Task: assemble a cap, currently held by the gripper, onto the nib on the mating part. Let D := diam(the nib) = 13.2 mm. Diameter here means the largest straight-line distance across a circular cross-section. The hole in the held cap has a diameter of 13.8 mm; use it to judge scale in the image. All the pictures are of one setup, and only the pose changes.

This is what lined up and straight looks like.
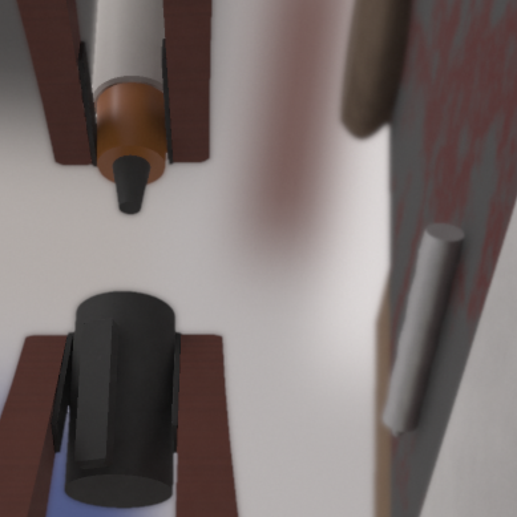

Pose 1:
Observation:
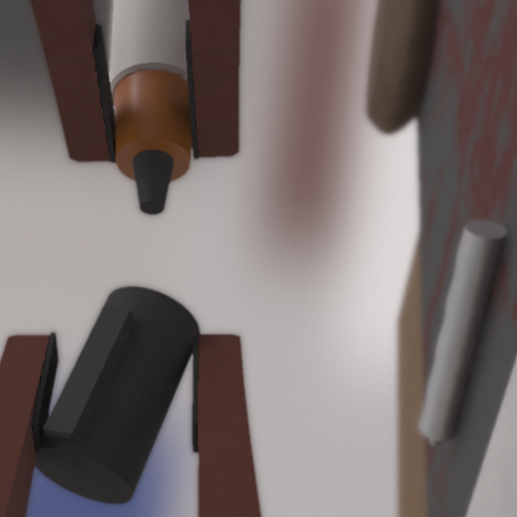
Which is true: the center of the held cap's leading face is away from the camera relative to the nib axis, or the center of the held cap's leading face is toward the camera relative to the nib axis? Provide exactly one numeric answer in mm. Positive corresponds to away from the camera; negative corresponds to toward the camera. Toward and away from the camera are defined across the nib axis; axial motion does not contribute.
13
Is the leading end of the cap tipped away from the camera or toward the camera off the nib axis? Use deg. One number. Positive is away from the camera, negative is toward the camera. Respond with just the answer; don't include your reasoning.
4.1
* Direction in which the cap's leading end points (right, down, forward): [0.35, -0.80, 0.49]

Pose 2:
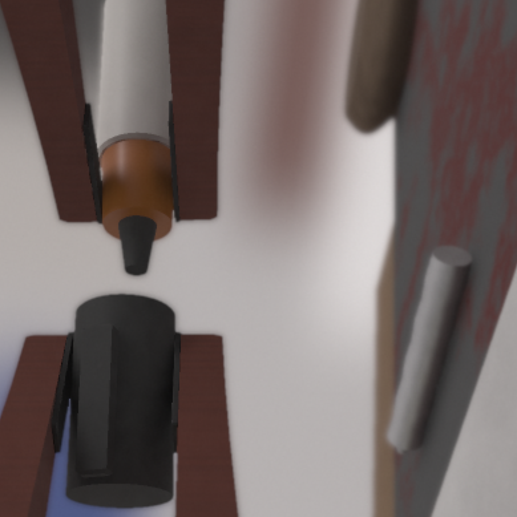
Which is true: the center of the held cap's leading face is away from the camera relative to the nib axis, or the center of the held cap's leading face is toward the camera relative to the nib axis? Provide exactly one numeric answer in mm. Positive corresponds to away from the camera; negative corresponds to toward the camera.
-3
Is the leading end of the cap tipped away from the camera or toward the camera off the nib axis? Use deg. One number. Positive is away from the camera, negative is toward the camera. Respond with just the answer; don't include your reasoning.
-2.4
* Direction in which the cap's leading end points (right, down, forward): [0.01, -0.92, 0.38]

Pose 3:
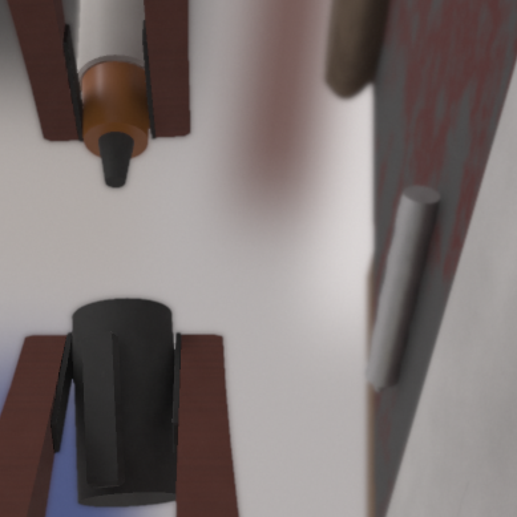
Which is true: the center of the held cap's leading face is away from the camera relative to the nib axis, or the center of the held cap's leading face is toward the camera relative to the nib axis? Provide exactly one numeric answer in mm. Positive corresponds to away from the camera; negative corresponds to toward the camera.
-8
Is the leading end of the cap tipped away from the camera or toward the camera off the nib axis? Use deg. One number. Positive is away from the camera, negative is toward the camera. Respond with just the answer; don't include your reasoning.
-7.3
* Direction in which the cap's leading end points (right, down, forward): [-0.06, -0.96, 0.29]

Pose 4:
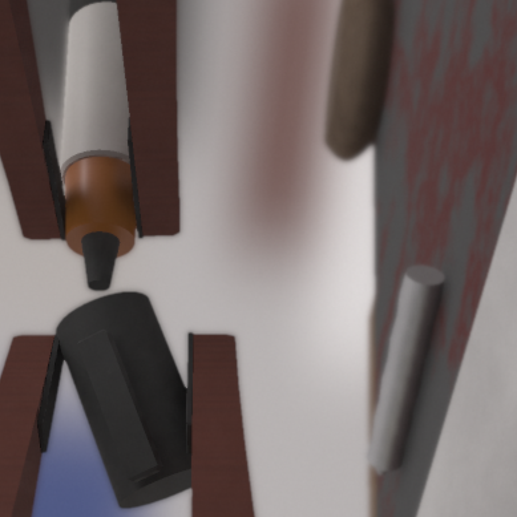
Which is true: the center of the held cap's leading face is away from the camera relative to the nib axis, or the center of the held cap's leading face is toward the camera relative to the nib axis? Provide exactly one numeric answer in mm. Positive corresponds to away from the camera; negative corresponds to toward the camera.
-5
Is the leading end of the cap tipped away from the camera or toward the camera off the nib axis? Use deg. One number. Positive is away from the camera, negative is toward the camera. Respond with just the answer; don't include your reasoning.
-4.7
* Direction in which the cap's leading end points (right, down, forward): [-0.36, -0.88, 0.32]

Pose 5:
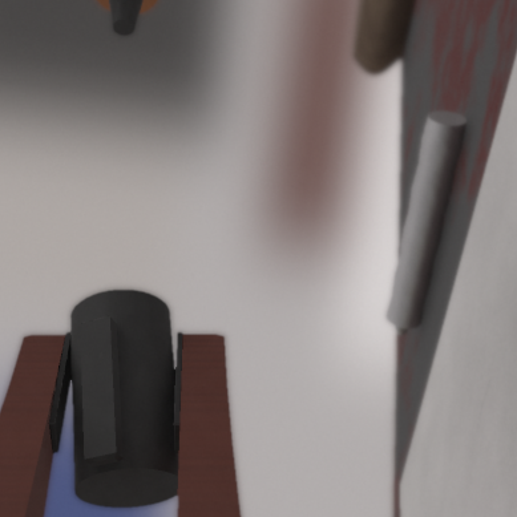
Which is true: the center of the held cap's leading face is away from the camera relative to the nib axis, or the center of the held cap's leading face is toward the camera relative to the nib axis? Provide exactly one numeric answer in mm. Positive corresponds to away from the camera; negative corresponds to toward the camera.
11
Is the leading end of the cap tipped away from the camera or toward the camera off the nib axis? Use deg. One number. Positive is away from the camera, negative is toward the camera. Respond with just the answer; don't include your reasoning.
3.3
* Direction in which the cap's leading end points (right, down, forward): [-0.07, -0.87, 0.49]

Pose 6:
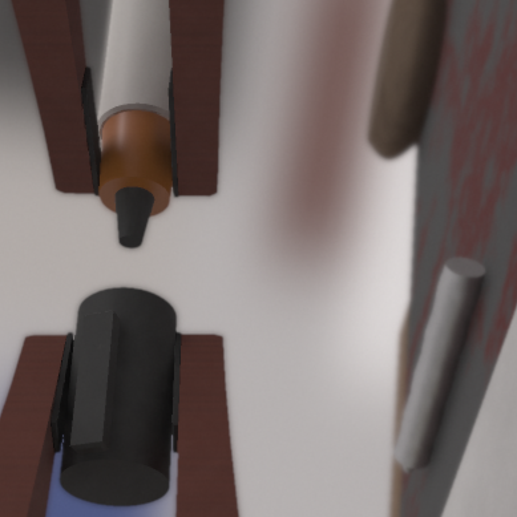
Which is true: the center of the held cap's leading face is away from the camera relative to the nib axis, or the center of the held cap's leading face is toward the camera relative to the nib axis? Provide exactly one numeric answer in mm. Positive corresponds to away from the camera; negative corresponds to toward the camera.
4
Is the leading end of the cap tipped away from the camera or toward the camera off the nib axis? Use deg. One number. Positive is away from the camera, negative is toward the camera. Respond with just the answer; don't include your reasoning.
6.4
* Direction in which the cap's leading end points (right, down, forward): [0.04, -0.84, 0.55]

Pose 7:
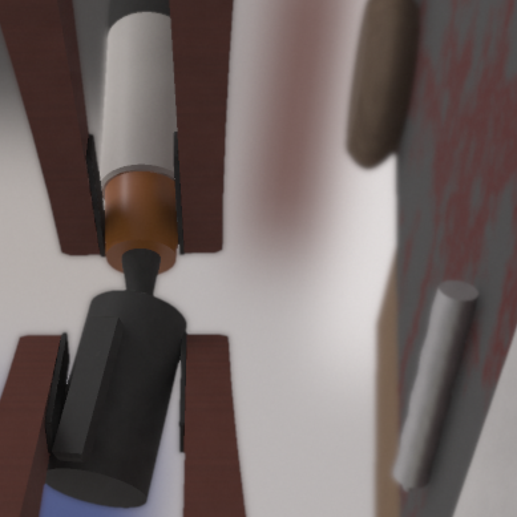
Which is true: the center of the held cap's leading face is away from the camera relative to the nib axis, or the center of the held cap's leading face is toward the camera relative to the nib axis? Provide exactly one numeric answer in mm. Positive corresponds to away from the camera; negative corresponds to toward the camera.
-2
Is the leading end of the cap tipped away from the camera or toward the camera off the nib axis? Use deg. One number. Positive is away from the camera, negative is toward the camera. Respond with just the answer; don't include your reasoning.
-0.9
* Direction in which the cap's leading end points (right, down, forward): [0.21, -0.88, 0.44]
